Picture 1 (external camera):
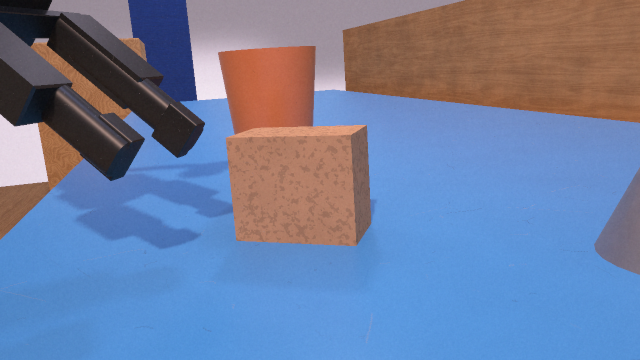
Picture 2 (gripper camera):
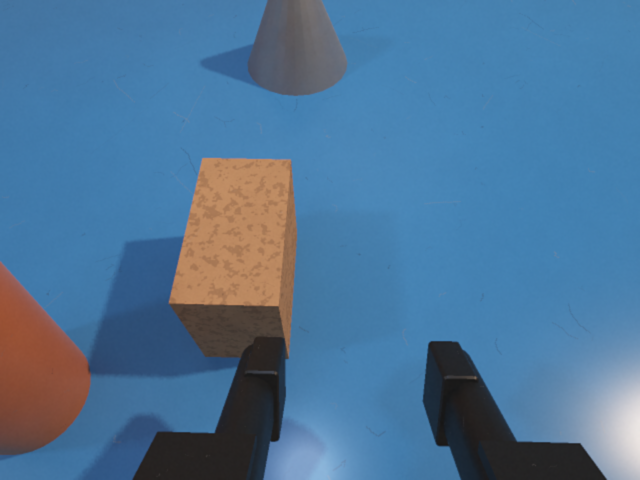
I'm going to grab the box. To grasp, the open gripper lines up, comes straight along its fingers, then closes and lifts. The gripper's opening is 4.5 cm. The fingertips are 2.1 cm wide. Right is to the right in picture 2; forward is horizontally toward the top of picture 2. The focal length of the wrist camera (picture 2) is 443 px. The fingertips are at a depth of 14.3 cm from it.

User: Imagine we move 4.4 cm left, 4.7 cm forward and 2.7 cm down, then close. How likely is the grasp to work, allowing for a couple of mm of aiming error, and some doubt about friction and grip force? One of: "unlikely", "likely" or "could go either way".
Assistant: likely
